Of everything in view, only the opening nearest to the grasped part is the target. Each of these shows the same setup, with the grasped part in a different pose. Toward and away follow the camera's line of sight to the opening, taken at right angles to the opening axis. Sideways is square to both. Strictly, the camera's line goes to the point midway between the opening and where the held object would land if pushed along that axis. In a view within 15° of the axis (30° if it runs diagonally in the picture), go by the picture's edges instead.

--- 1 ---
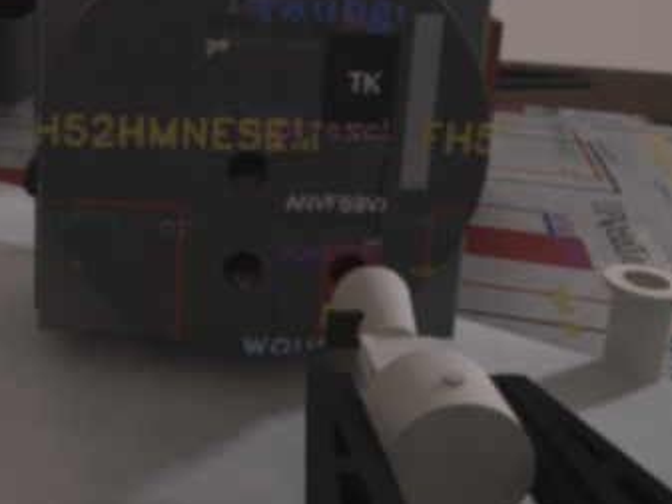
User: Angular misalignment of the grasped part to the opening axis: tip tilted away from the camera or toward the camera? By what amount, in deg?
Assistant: 0 degrees
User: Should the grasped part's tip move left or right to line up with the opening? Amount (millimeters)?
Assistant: Left, 1.2 mm
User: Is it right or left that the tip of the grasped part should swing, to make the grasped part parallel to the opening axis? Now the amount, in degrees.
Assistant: 0 degrees
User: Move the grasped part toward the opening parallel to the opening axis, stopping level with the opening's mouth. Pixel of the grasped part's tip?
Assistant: [348, 260]

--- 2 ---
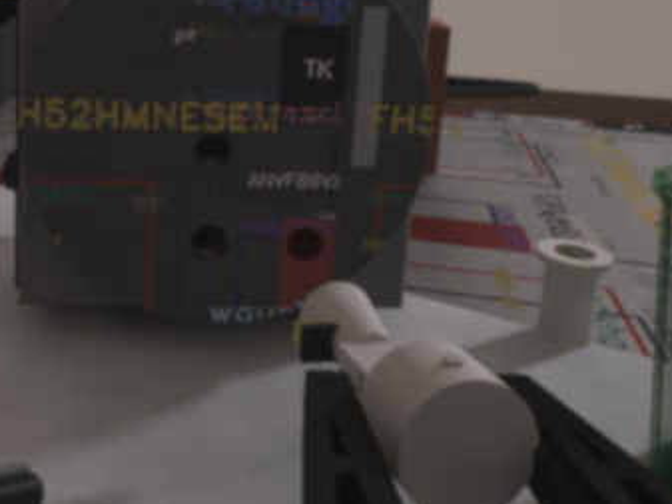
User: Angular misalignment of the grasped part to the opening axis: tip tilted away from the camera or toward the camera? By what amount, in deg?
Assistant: Away, 1 degree
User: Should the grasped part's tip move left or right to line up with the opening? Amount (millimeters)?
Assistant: Right, 3.0 mm
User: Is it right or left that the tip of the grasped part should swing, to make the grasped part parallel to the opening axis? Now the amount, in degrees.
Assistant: Right, 9 degrees
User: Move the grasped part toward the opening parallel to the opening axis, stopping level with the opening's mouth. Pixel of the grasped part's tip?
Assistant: [290, 246]

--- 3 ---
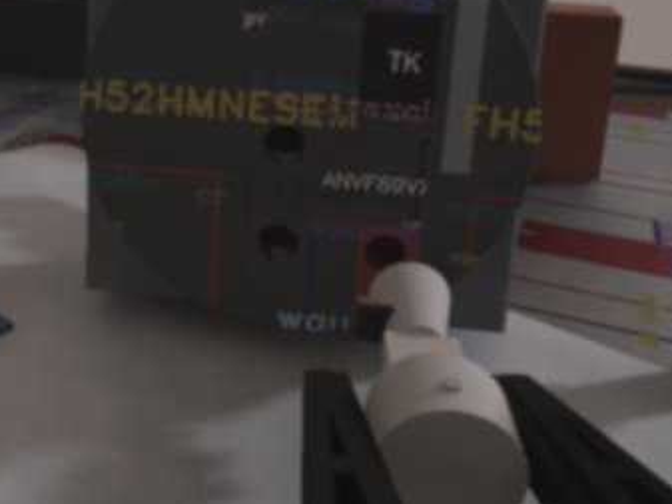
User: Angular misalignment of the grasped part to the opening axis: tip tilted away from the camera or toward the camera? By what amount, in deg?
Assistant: Toward, 2 degrees
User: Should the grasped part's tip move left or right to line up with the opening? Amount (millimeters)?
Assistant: Left, 2.7 mm
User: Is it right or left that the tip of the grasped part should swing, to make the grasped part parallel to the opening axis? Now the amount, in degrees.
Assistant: 0 degrees
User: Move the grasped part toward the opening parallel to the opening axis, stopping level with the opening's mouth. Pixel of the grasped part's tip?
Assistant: [399, 256]

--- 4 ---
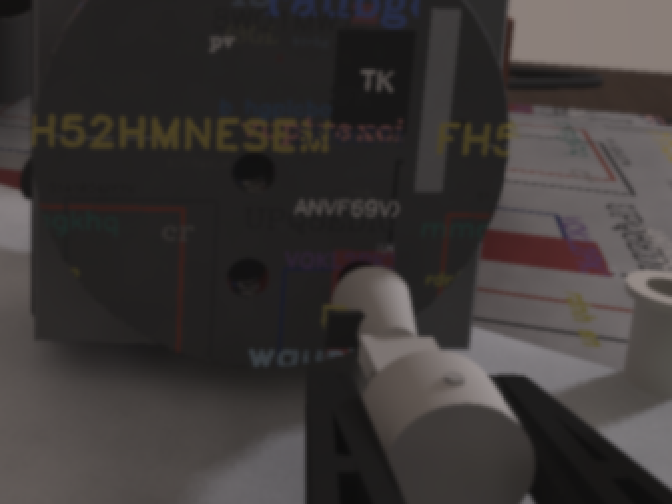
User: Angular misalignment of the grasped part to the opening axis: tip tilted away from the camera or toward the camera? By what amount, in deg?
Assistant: 0 degrees
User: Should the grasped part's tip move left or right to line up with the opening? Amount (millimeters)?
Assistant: 0.0 mm
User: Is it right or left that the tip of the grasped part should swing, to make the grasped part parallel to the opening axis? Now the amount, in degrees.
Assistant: 0 degrees
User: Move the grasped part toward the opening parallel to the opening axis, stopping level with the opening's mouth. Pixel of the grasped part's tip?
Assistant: [359, 280]
